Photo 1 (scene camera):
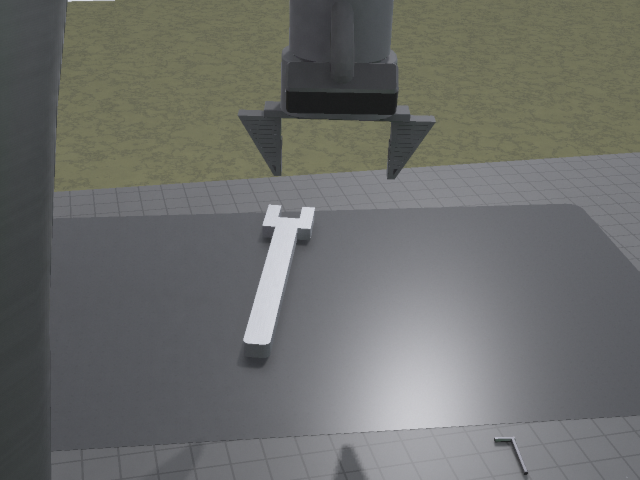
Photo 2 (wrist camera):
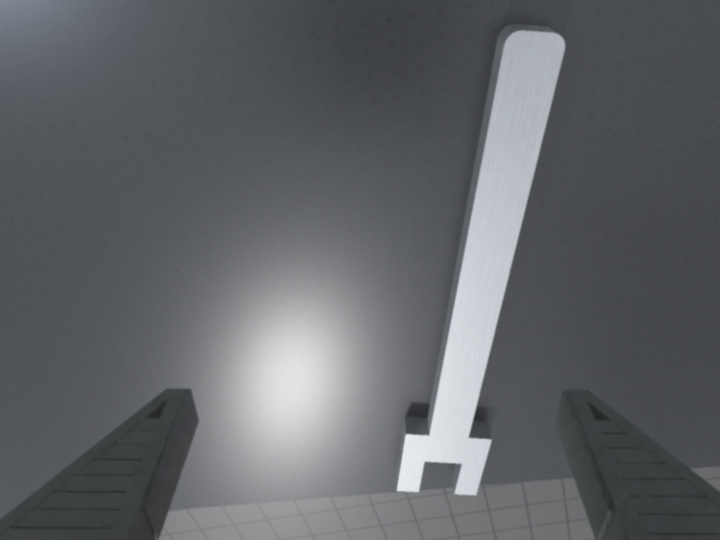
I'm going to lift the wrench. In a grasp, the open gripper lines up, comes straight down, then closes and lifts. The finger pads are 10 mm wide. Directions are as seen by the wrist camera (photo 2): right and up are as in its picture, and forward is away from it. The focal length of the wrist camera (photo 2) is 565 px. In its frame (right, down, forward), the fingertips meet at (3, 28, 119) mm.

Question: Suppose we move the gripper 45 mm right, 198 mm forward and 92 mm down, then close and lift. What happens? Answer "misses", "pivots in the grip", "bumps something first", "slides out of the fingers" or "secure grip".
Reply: pivots in the grip

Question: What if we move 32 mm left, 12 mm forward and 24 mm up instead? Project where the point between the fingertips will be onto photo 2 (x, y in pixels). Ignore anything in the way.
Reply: (235, 289)

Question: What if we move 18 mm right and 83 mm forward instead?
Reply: (419, 349)

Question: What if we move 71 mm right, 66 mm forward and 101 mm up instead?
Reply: (588, 48)
